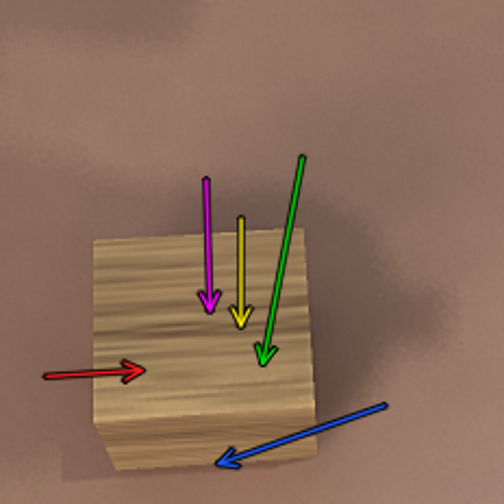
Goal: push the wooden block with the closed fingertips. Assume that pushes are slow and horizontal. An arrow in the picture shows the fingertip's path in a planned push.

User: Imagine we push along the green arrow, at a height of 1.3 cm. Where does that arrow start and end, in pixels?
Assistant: From [302, 157] to [262, 363]

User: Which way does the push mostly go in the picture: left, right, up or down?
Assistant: down

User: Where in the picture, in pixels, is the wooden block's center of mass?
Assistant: [207, 351]

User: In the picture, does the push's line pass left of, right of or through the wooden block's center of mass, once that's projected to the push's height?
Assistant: Right of it

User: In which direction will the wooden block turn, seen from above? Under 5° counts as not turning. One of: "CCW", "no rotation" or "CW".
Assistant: CW
